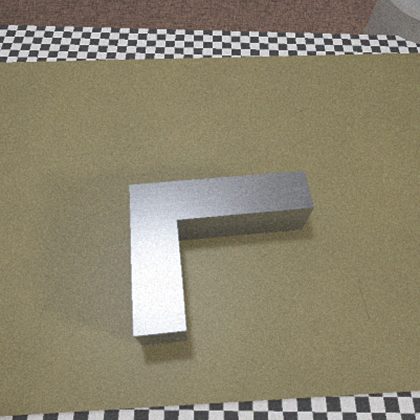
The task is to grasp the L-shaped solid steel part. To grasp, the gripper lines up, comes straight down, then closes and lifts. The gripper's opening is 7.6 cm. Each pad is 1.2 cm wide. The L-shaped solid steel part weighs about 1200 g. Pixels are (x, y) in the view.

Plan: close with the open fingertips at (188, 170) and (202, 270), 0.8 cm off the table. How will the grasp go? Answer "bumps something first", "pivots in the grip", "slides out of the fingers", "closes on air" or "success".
success
